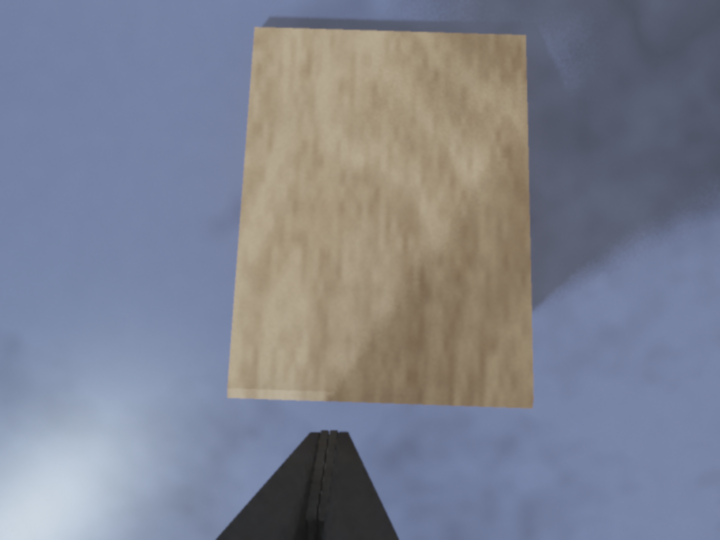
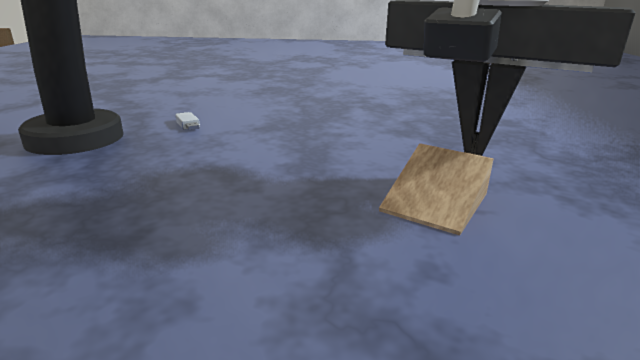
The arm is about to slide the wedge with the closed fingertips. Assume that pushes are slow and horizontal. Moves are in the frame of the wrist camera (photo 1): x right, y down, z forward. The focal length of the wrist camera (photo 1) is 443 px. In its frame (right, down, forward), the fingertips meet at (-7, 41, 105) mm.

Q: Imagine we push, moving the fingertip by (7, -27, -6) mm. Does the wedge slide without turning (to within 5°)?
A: Yes.

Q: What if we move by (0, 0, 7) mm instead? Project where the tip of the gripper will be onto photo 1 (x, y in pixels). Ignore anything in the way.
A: (331, 431)

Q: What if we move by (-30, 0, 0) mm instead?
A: (204, 443)

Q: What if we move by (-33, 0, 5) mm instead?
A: (199, 435)
